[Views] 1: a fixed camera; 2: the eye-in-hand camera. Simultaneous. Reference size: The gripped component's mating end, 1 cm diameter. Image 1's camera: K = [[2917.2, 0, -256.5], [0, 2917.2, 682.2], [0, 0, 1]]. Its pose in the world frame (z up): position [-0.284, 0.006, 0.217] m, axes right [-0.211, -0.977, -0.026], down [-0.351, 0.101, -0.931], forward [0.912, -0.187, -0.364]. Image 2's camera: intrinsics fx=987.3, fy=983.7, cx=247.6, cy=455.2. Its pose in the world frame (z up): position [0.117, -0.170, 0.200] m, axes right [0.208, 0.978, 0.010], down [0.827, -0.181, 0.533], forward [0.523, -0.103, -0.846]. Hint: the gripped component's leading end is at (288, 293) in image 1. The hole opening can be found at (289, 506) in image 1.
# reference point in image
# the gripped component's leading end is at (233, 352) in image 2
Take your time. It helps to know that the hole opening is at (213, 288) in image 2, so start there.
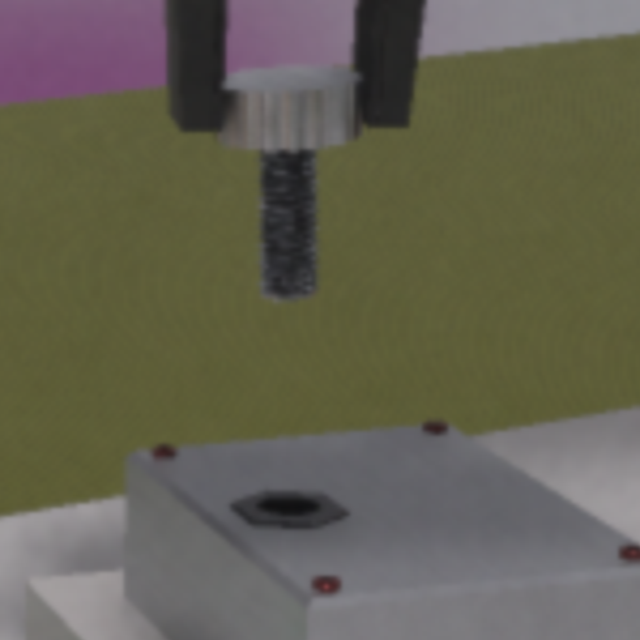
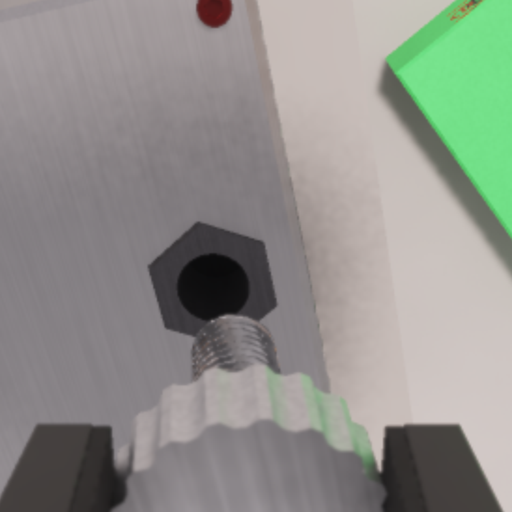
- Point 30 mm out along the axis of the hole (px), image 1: (296, 339)
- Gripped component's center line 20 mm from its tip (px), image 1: (288, 175)
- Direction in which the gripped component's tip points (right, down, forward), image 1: [0.07, 0.93, 0.36]
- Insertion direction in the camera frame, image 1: [0.03, 0.93, 0.36]
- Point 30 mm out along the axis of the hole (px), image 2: (208, 378)
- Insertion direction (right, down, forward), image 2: [-0.01, -0.53, 0.85]
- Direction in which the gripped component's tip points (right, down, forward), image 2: [-0.05, -0.53, 0.84]
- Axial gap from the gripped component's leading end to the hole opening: 40.3 mm
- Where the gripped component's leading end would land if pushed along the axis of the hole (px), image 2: (234, 233)
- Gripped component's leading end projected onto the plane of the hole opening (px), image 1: (278, 522)

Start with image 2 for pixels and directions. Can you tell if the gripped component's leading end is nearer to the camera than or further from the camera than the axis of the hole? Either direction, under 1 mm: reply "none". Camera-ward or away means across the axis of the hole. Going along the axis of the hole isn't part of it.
Nearer

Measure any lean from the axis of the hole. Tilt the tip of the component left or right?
Right

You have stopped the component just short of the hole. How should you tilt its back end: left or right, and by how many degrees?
Left, 3°

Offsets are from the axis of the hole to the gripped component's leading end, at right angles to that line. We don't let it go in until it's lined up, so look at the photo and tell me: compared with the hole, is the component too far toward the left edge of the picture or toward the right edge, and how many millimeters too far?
Toward the right edge, 2.9 mm

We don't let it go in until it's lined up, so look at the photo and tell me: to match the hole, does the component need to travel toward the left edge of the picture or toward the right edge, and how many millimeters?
Toward the left edge, 2.9 mm

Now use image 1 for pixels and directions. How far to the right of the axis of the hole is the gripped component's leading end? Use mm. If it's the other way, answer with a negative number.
-1.6

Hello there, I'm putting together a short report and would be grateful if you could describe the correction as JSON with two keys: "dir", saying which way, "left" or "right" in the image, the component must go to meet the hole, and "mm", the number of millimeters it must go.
{"dir": "right", "mm": 1.6}
